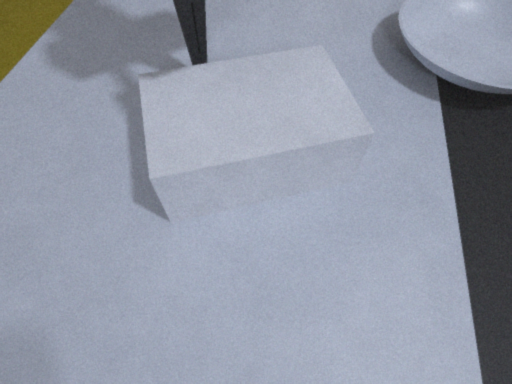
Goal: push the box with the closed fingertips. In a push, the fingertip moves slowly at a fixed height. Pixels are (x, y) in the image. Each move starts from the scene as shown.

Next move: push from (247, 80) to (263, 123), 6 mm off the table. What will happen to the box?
It slides, and turns clockwise by about 5° (seen from above).

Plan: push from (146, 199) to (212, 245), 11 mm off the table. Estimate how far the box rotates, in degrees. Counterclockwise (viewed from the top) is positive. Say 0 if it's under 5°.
22

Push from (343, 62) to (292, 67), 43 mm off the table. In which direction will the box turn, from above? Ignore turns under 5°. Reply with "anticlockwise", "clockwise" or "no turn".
anticlockwise

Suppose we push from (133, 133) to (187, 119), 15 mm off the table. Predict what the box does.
It slides, and turns clockwise by about 10° (seen from above).

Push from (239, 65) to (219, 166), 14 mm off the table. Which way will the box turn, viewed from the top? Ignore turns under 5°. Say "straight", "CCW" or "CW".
CCW

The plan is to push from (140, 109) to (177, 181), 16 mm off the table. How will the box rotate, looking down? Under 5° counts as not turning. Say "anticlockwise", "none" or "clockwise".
anticlockwise
